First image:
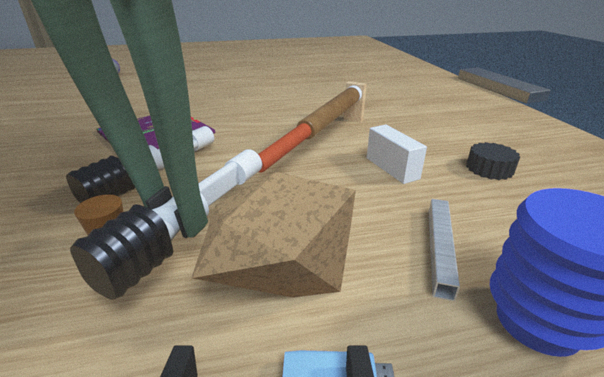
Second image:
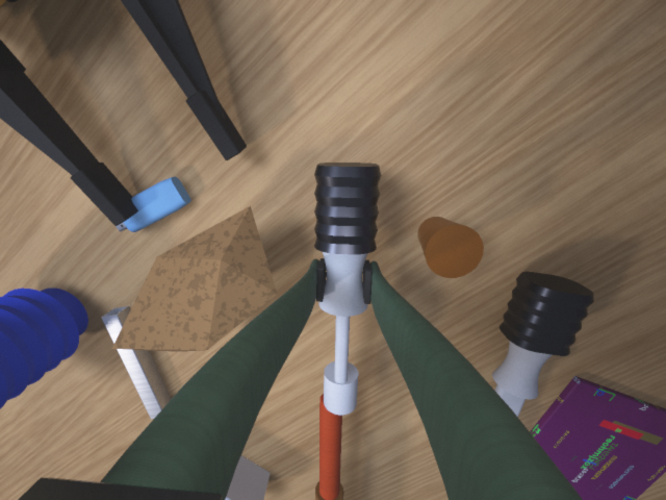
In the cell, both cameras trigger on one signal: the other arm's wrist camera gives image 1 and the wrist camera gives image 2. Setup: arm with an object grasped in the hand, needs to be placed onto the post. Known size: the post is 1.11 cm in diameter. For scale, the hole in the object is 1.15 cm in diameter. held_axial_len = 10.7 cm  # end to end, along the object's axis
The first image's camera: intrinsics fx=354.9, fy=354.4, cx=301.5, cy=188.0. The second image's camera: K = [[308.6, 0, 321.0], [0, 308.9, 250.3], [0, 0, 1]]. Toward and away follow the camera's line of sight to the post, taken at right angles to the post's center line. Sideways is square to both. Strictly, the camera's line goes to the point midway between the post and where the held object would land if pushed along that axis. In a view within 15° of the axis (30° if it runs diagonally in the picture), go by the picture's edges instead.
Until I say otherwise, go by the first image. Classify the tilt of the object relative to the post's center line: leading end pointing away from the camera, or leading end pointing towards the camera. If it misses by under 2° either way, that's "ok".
ok
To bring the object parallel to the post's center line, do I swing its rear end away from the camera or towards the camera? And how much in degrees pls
0°
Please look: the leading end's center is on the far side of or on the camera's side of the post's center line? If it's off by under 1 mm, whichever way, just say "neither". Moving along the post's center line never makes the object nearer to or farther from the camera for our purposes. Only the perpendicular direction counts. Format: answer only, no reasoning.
Far side
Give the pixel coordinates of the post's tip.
(257, 165)
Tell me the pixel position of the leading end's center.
(251, 160)
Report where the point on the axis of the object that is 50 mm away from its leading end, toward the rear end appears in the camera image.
(195, 200)
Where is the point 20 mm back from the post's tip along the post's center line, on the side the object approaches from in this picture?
(238, 179)
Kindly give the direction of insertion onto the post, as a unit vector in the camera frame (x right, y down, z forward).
[0.47, -0.47, 0.75]
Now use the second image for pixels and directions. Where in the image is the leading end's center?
(340, 401)
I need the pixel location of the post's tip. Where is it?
(331, 398)
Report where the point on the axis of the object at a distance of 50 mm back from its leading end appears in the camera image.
(343, 306)
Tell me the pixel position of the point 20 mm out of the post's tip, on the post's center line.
(332, 363)
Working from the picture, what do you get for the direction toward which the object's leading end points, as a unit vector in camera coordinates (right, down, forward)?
[-0.01, 0.95, 0.32]
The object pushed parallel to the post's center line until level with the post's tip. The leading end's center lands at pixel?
(340, 402)
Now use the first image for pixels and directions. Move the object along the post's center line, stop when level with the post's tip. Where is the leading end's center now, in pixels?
(251, 160)
